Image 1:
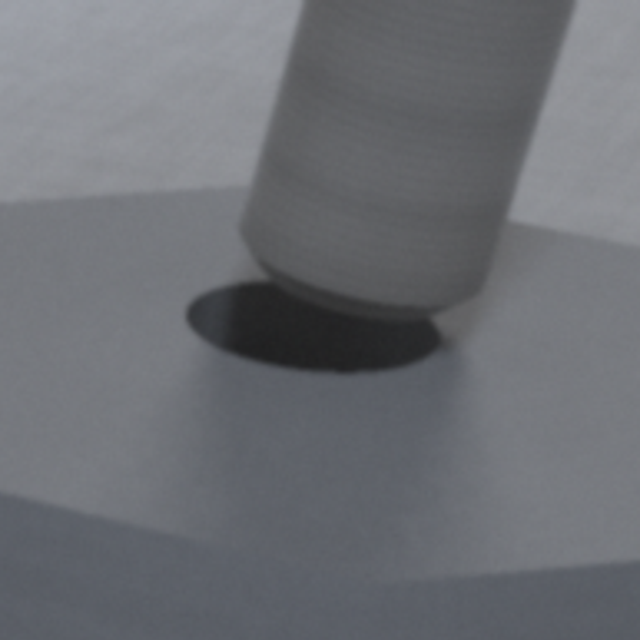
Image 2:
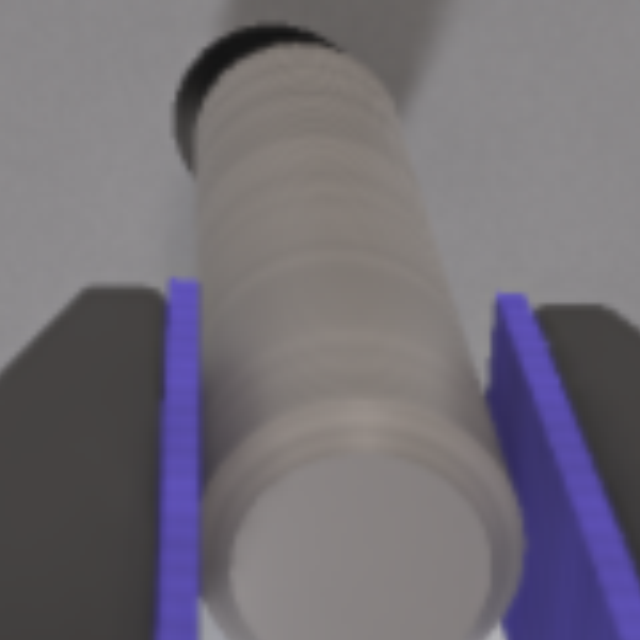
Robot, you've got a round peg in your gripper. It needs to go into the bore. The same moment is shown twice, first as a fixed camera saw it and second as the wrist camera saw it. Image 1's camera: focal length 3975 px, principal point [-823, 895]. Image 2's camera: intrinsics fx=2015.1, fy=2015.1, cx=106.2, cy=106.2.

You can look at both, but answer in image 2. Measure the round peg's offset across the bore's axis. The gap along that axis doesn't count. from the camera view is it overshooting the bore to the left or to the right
to the right
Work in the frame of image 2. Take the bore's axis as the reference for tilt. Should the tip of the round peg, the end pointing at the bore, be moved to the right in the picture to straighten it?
Yes
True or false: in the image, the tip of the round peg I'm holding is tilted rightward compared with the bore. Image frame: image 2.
False
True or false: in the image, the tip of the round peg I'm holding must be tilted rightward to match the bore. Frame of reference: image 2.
True
